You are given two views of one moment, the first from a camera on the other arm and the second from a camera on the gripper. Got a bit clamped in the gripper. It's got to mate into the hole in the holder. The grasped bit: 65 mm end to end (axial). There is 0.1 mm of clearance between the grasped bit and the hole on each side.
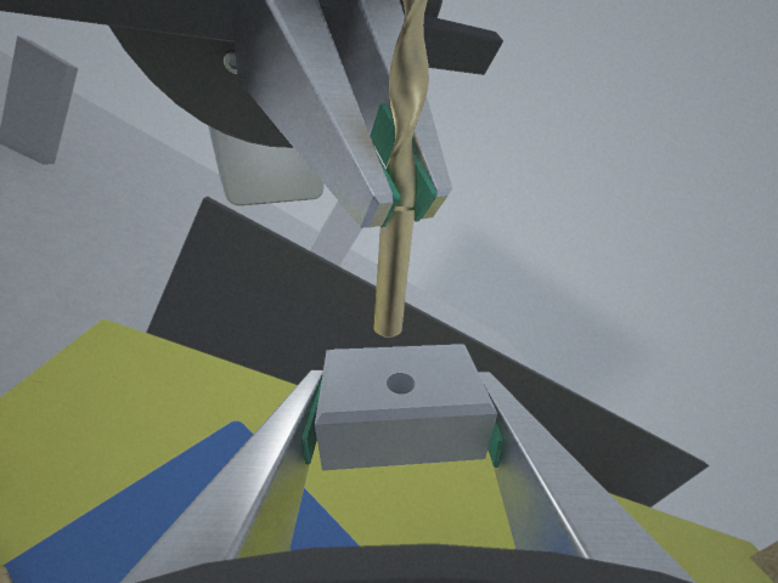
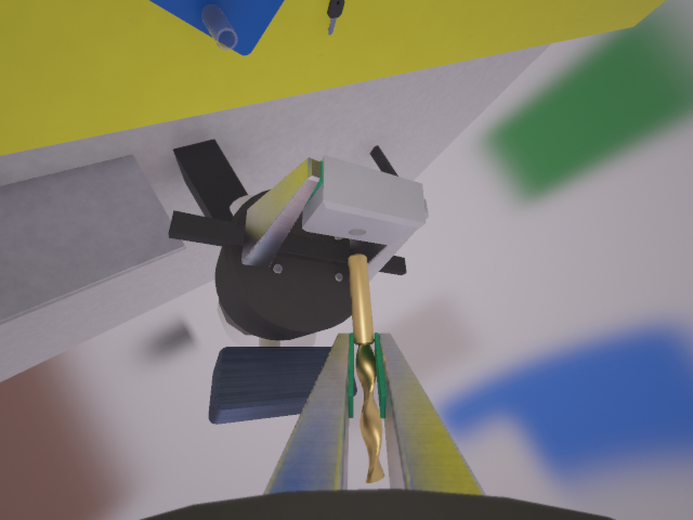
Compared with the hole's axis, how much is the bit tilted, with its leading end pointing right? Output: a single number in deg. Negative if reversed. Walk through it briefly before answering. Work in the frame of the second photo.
Leading end at [357, 256]
50 mm back along its center line: [370, 418]
If it were straight, that would be at [358, 418]
The difference has a component of 12.2 px right
At about 3.39 px/mm, that's 12.2 / 3.39 = 3.6 mm
Its back end leans asin(3.6 / 50) = 4° that way, so its leading end points left
=> -4
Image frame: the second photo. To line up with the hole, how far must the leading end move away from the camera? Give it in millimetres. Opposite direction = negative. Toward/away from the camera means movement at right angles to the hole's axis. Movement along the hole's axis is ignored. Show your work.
The second photo: leading end at [357, 256], hole at [357, 232]
The first photo: leading end at [387, 330], hole at [400, 383]
Let g be the gap along the axis, d the offset away from the second photo's camera, and s the offset to the right in the second photo
s ≈ 0.0 mm
In the second photo it looks 8.3 mm out along the axis: 0.93 g + 0.38 d = 8.3
In the first photo it looks 11.6 mm out along the axis: 0.7 g - 0.58 d + 0.41 s = 11.6
Solving: g = 11.5 mm, d = -6.2 mm
=> +6.2
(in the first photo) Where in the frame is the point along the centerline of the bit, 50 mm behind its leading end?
[409, 73]
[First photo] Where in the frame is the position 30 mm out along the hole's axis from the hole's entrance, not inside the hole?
[405, 267]
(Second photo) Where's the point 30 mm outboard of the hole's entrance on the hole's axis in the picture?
[357, 312]
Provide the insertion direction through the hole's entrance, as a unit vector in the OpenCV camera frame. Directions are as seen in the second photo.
[0.00, -0.96, 0.28]
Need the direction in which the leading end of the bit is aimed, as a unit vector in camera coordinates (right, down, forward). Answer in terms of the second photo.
[-0.07, -0.96, 0.28]
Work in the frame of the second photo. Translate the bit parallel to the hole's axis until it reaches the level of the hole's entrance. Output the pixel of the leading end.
[356, 225]
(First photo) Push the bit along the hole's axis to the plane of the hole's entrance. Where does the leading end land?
[387, 367]
